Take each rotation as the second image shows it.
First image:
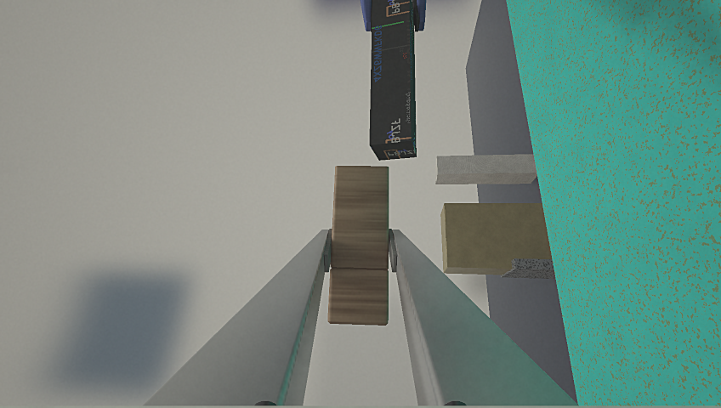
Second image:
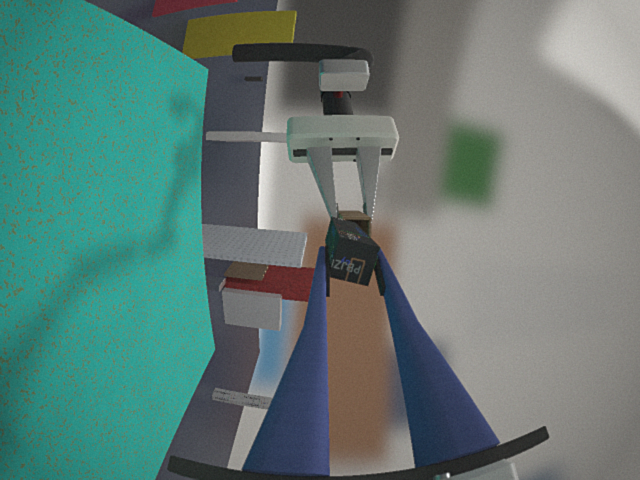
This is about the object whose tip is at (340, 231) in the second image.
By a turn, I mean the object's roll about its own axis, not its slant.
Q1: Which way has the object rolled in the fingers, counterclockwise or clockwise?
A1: Clockwise

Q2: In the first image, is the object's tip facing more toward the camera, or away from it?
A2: Toward
